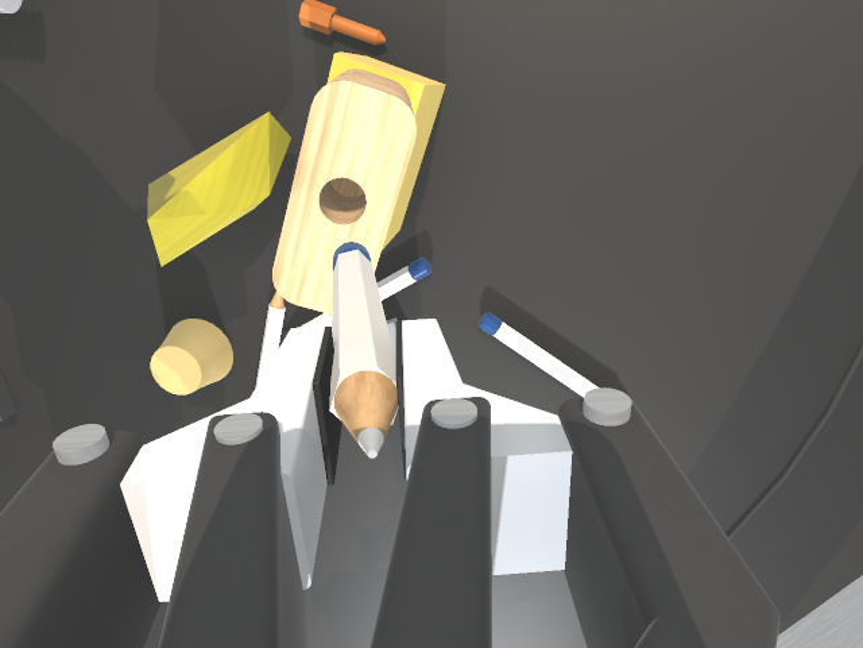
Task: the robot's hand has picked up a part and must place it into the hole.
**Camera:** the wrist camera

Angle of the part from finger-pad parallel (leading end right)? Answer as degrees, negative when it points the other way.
-5.4

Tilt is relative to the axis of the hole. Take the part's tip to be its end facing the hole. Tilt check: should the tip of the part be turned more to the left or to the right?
right

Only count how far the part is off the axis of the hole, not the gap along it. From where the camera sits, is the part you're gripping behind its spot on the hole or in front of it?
Behind

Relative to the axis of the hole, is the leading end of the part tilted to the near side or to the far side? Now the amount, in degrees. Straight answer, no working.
Far side, 8.2°

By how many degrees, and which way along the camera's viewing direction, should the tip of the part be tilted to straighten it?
8.2° toward the camera
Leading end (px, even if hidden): [351, 259]
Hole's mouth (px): [342, 201]
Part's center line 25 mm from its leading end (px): [354, 284]
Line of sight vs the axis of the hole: 14.7°
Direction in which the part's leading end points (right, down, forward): [-0.14, -0.31, 0.94]
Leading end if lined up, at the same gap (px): [333, 233]
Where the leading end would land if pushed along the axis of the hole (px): [358, 224]
